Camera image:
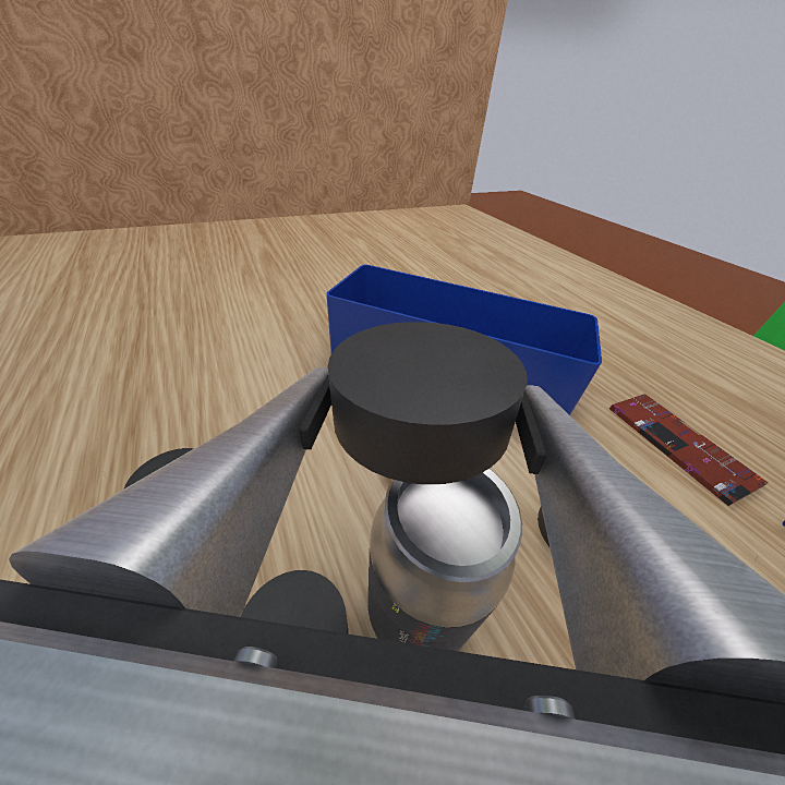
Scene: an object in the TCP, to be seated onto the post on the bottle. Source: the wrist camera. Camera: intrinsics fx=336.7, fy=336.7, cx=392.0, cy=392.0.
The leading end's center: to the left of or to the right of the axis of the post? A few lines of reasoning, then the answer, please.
Leading end at (420, 416), post at (453, 506)
Gap along the axis ≈ 36.7 mm
Pushed straight on, it lands at (410, 479)
Its miss has a component of 48.3 px to the left
Scale that way ≈ 2.61 px/mm
Offset = 48.3 / 2.61 = 18.5 mm
=> left
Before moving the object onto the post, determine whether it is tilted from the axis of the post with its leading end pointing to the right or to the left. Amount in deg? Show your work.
Leading end at (420, 416)
20 mm back along its center line: (425, 363)
If it were straight, that would be at (429, 368)
The difference has a component of 5.0 px to the left
At about 3.43 px/mm, that's 5.0 / 3.43 = 1.5 mm
Its top leans asin(1.5 / 20) = 4° that way, so its leading end points to the right
=> right, 4 degrees
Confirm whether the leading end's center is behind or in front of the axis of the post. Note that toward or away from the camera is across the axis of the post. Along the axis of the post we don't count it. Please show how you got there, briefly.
Leading end at (420, 416), post at (453, 506)
Gap along the axis ≈ 36.7 mm
Pushed straight on, it lands at (410, 479)
Its miss has a component of 13.7 px away from the viewer
Scale that way ≈ 2.23 px/mm
Offset = 13.7 / 2.23 = 6.1 mm
=> behind
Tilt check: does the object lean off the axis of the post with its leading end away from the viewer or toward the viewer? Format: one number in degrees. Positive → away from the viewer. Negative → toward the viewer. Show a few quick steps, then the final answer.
Leading end at (420, 416)
20 mm back along its center line: (425, 363)
If it were straight, that would be at (429, 368)
The difference has a component of 4.6 px away from the viewer
At about 2.12 px/mm, that's 4.6 / 2.12 = 2.2 mm
Its top leans asin(2.2 / 20) = 6° that way, so its leading end points toward the viewer
=> -6
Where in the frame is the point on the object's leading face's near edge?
(396, 481)
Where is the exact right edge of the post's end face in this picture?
(520, 527)
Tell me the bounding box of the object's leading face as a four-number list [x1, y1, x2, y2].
[334, 370, 510, 485]
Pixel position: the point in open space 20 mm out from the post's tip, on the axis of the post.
(463, 476)
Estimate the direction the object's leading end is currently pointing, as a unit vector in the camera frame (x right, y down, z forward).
[-0.02, 0.82, 0.58]
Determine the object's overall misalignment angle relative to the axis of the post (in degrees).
7 degrees
